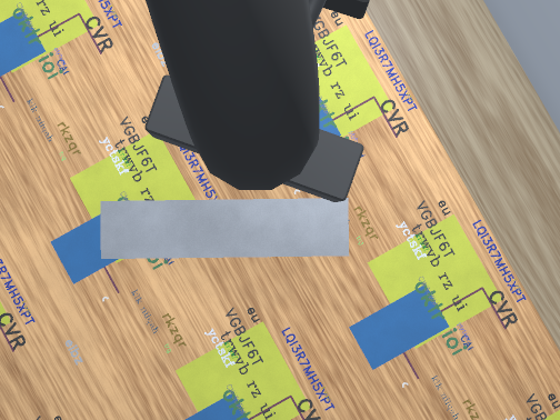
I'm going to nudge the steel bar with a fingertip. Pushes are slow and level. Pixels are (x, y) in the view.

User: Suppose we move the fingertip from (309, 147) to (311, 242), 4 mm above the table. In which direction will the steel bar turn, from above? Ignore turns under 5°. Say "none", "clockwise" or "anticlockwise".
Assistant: clockwise
